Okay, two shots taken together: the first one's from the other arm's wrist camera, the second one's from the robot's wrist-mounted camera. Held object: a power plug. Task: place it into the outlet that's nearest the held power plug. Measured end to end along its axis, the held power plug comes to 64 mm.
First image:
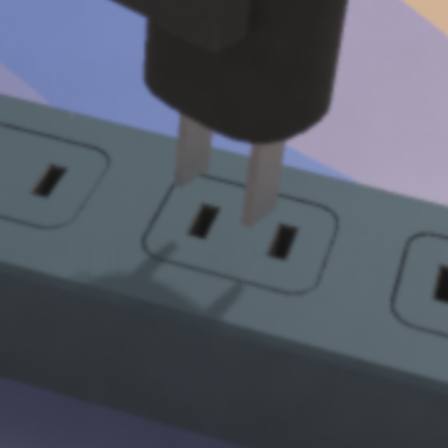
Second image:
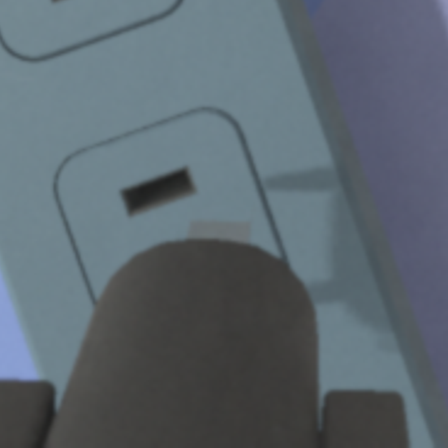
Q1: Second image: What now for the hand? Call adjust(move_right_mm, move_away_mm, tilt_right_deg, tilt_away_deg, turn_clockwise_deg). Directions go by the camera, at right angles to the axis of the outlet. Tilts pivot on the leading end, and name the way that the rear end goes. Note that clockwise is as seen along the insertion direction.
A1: adjust(-5.2, 0.3, 0, 0, -22)
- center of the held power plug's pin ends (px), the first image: [224, 197]
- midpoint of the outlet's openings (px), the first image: [242, 231]
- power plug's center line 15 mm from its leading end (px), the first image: [234, 114]
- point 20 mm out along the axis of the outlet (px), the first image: [256, 125]
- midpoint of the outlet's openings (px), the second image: [177, 244]
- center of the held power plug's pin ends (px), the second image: [217, 286]
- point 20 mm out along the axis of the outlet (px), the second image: [156, 328]
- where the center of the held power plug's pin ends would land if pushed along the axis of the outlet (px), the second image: [223, 250]
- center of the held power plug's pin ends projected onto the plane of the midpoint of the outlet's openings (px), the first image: [218, 245]
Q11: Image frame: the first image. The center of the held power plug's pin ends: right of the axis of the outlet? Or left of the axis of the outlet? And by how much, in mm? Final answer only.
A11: 3.3 mm left
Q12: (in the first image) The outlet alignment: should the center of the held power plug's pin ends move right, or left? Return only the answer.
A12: right
